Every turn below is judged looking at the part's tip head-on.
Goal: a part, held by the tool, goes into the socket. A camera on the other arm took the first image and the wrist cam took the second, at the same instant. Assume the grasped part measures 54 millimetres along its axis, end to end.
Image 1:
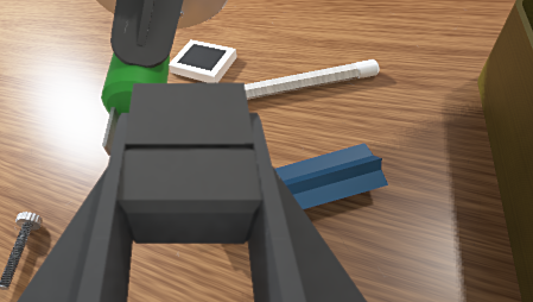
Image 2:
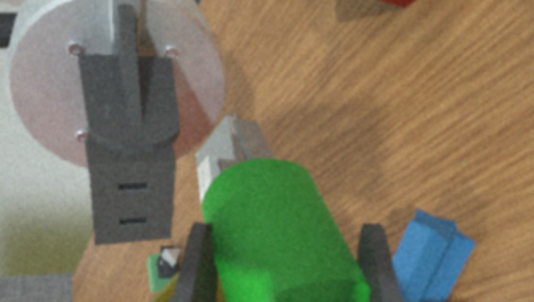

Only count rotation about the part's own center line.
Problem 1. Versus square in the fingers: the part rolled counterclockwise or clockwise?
counterclockwise

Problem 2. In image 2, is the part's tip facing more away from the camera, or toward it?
away

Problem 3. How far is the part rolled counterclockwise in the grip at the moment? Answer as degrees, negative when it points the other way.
23.3
